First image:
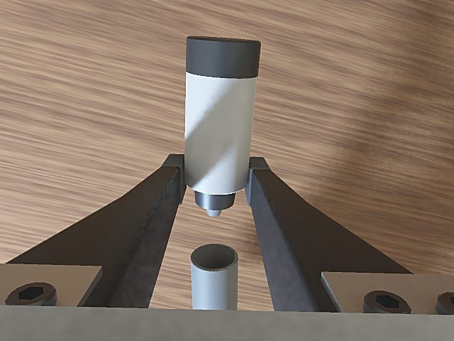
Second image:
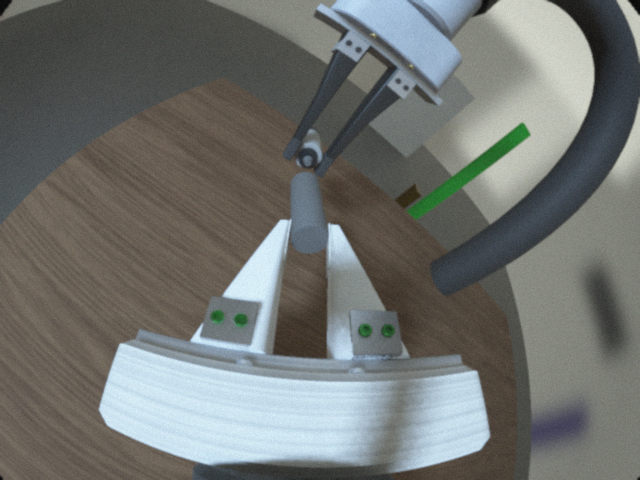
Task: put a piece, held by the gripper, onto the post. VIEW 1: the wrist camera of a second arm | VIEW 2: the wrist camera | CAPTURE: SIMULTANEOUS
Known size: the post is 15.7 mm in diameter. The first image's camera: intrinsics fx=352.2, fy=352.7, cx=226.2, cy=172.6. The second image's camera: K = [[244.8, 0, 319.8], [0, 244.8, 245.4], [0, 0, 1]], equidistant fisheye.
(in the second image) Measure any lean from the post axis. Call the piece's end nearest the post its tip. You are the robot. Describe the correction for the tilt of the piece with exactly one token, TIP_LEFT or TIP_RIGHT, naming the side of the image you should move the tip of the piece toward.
TIP_RIGHT
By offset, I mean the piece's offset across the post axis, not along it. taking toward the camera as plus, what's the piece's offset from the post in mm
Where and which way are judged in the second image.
-5.1 mm
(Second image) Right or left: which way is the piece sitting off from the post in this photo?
left
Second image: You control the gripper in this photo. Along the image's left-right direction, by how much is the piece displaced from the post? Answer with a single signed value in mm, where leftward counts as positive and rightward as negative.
+1.5 mm
